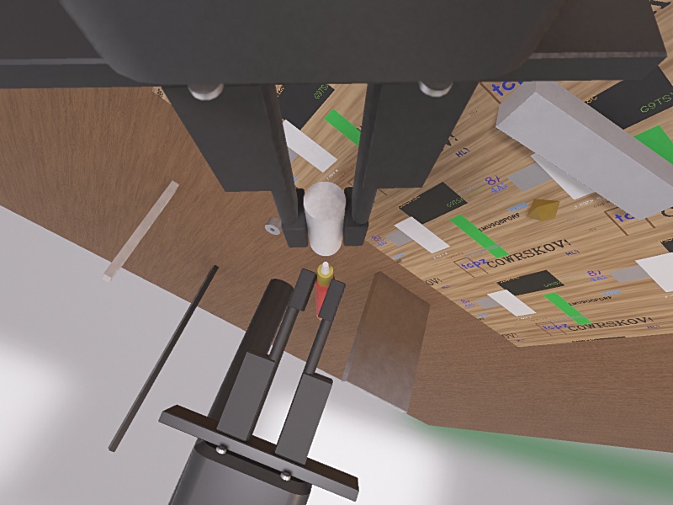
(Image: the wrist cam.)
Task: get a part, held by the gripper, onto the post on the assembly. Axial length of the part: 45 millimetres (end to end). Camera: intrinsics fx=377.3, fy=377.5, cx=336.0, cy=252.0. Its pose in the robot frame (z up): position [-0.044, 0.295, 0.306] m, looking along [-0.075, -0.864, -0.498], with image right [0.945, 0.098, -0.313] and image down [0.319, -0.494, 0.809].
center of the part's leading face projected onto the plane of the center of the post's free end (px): (324, 260)
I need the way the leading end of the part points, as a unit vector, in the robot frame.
[0.00, -0.97, -0.25]
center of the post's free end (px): (325, 264)
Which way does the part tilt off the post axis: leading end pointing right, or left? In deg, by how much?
right, 1 deg
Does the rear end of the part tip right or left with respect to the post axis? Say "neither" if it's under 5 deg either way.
neither
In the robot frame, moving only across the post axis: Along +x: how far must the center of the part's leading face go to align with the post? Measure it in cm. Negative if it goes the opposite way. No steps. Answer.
0.10
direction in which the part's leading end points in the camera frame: [-0.02, 0.27, 0.96]
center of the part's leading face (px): (325, 240)
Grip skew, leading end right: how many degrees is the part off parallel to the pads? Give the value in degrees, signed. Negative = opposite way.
0
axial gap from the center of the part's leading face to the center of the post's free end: 2.75 cm
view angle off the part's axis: 18 deg
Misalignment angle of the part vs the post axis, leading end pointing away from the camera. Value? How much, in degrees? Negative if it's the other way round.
4
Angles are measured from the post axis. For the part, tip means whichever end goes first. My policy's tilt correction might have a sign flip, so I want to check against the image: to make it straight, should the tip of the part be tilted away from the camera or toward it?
The tip should be tilted toward the camera.
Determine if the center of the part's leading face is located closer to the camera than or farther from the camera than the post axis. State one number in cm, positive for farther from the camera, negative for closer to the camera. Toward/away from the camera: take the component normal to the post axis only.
0.20
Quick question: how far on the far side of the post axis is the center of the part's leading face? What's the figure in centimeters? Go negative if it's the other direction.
0.20
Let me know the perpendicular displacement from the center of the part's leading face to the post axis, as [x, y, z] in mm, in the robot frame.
[1.0, -0.3, 1.8]
